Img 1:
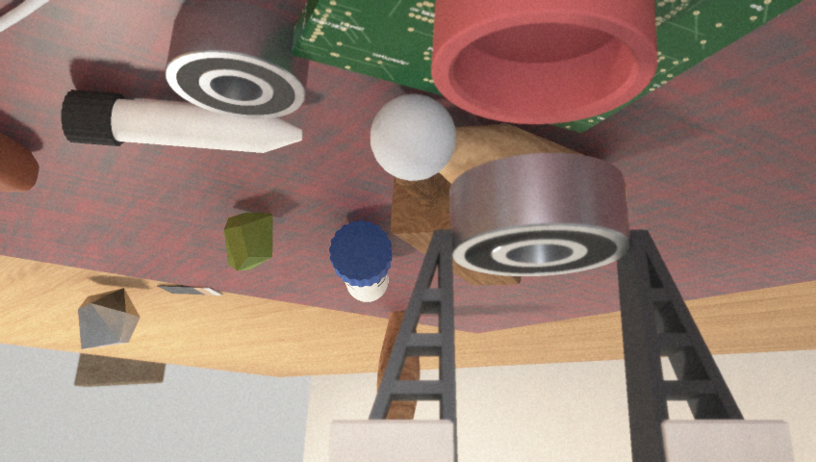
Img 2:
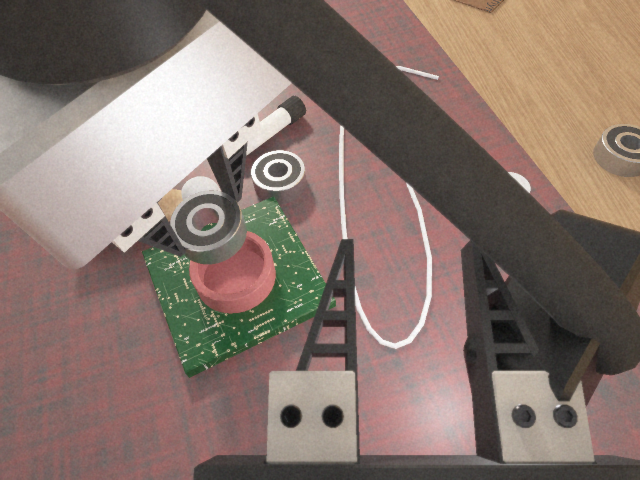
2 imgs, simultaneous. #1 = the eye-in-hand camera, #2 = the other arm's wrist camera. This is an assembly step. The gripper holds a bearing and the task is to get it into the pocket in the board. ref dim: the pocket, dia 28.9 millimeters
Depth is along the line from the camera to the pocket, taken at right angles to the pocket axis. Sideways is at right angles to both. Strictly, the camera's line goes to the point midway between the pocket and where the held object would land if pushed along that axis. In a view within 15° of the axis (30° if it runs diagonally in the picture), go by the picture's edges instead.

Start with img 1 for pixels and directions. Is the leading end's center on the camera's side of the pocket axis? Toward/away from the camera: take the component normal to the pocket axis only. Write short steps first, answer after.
Img 1: leading end at x=535, y=189, pocket at x=541, y=76
Img 2: leading end at x=212, y=233, pocket at x=230, y=263
Let g be the gap along the axis, d the offset away from img 1's camera, and s the offset to the right in img 1
s ≈ -0.9 mm
In img 1 it looks 18.0 mm out along the axis: 0.87 g + 0.49 d = 18.0
In img 2 it looks -2.4 mm across the axis (right is positive): -0.6 d - 0.8 s = -2.4
Solving: g = 17.8 mm, d = 5.2 mm
Answer: No

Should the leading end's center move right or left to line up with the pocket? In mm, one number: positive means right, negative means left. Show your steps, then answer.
Leading end at x=535, y=189, pocket at x=541, y=76
Gap along the axis ≈ 17.8 mm
Pushed straight in, it lands at x=535, y=92
Its miss has a component of 5.3 px left
Scale that way ≈ 6.07 px/mm
Offset = 5.3 / 6.07 = 0.9 mm
Answer: 0.9

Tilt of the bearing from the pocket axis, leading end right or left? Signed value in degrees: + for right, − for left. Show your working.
Leading end at x=535, y=189
10 mm back along its center line: x=538, y=247
If it were straight, that would be at x=534, y=248
The difference has a component of 4.1 px right
At about 6.38 px/mm, that's 4.1 / 6.38 = 0.6 mm
Its tail end leans asin(0.6 / 10) = 3° that way, so its leading end points left
Answer: -3

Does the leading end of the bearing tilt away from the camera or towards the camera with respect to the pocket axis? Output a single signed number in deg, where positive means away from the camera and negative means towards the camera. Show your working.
If it were straight, the bearing would be seen about 69° from end-on
It's seen about 68° from end-on
Its tail end leans 69 - 68 = 1° towards the camera, so its leading end points away from the camera
Answer: 1
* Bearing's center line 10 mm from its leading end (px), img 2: x=206, y=220
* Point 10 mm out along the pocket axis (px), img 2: x=225, y=250
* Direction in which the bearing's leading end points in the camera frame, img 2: [0.06, 0.50, 0.86]
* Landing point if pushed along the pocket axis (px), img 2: x=222, y=256

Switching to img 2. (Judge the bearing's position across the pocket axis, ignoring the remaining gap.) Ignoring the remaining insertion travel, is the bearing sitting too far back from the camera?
Yes.

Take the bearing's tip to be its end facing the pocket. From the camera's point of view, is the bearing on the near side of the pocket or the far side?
The far side.
